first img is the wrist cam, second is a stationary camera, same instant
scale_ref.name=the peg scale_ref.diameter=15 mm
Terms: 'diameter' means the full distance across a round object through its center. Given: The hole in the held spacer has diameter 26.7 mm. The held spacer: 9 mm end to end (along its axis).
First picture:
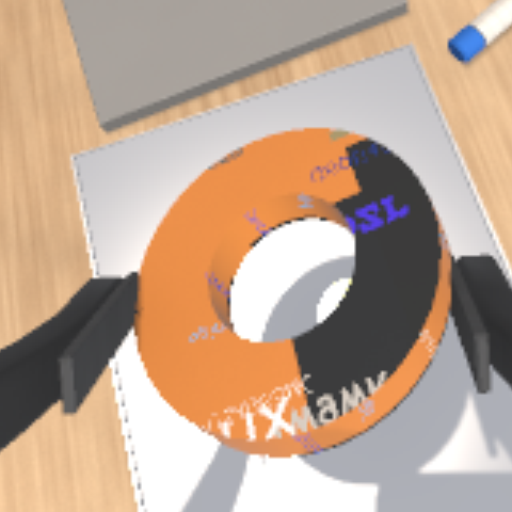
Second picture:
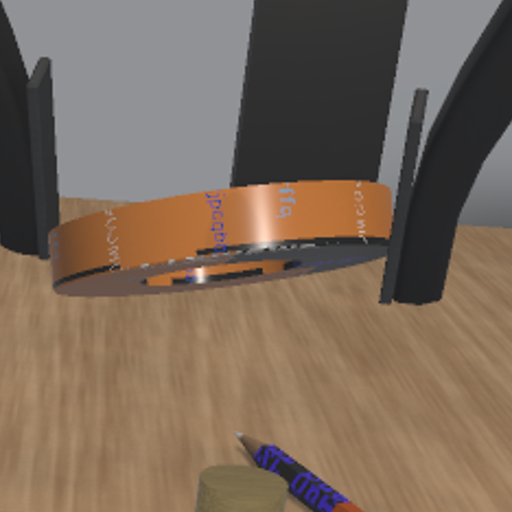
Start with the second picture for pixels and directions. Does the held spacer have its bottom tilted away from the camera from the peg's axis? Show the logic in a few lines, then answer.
If it were straight, the held spacer would be seen about 77° from end-on
It's seen about 95° from end-on
Its upper end leans 95 - 77 = 18° away from the camera, so its bottom points toward the camera
Answer: No
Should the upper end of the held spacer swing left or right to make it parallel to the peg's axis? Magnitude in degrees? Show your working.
Bottom at (220, 273)
10 mm back along its center line: (214, 212)
If it were straight, that would be at (228, 212)
The difference has a component of 14.0 px left
At about 6.22 px/mm, that's 14.0 / 6.22 = 2.3 mm
Its upper end leans asin(2.3 / 10) = 13° that way, so its bottom points right
Answer: Right, 13 degrees
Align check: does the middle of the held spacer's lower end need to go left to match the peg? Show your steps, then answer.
Bottom at (220, 273), peg at (243, 480)
Gap along the axis ≈ 35.2 mm
Pushed straight on, it lands at (194, 471)
Its miss has a component of 50.4 px left
Scale that way ≈ 5.9 px/mm
Offset = 50.4 / 5.9 = 8.5 mm
Answer: No
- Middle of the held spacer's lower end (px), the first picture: (299, 287)
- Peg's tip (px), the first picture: (353, 313)
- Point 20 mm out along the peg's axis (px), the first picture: (350, 299)
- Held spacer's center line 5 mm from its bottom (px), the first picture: (289, 274)
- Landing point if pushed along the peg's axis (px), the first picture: (313, 314)
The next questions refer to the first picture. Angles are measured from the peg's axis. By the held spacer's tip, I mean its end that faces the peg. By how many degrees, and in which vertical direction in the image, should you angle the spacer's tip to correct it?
16° up
